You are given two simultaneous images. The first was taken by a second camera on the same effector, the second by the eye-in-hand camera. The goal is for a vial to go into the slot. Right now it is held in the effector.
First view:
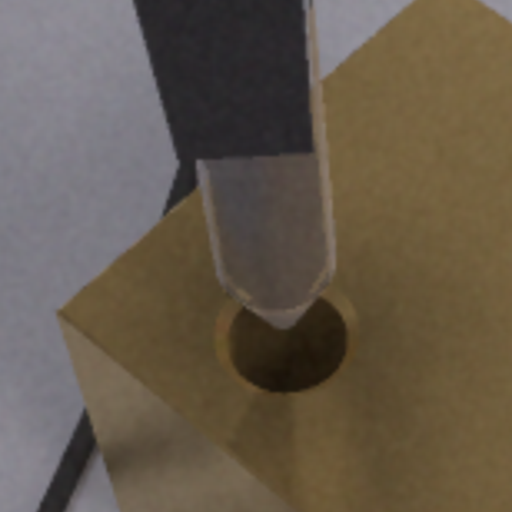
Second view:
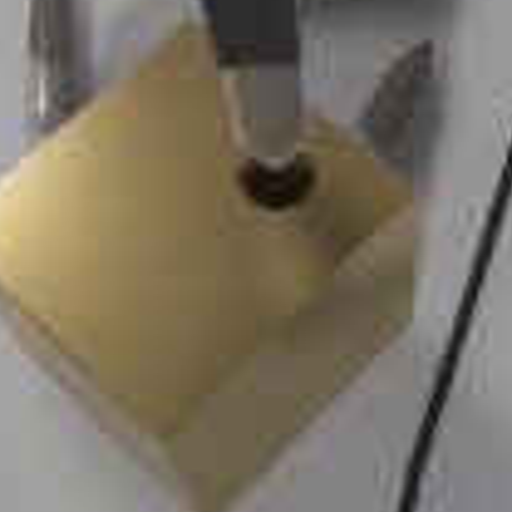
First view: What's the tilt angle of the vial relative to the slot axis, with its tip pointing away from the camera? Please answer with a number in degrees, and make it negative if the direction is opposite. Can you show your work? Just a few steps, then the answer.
If it were straight, the vial would be seen about 32° from end-on
It's seen about 32° from end-on
Its back end leans 32 - 32 = 0°
=> 0
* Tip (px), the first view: [283, 316]
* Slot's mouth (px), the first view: [286, 334]
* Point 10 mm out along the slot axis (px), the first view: [278, 271]
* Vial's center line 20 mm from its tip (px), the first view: [264, 180]
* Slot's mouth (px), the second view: [278, 172]
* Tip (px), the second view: [277, 162]
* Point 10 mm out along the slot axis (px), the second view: [273, 135]
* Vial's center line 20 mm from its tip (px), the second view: [267, 80]
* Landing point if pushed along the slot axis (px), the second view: [278, 172]
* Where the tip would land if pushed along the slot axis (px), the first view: [285, 334]
